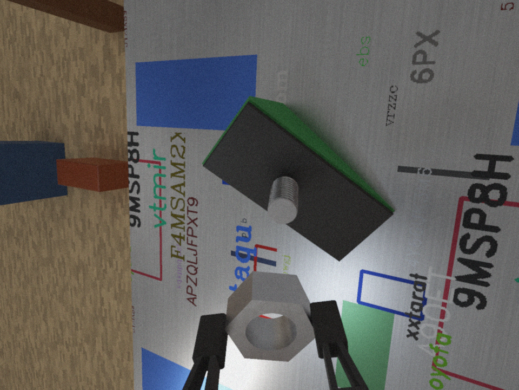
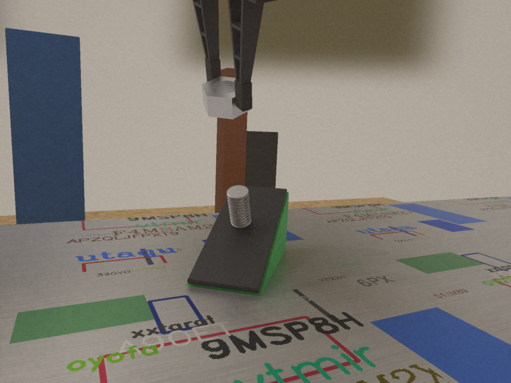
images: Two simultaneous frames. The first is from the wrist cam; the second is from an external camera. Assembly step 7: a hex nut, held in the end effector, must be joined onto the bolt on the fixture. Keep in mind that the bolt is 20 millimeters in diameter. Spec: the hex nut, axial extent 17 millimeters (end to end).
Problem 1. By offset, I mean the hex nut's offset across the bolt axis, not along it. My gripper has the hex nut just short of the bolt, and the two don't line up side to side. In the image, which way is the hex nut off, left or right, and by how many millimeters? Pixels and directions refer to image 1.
Left, 1.1 mm
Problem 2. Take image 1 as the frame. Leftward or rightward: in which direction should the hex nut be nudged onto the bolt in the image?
Rightward
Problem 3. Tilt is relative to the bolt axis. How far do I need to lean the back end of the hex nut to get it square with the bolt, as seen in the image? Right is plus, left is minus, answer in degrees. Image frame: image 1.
-6°
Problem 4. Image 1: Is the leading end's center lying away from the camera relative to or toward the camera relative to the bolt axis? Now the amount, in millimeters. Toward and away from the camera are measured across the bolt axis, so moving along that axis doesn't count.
0.3 mm away
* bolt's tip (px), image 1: (282, 211)
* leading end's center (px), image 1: (270, 301)
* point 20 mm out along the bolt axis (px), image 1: (280, 228)
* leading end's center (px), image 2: (226, 107)
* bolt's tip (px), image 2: (237, 191)
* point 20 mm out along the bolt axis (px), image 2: (235, 172)
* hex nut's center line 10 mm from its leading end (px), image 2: (226, 95)
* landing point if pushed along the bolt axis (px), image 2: (236, 190)
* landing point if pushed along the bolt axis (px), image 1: (280, 211)
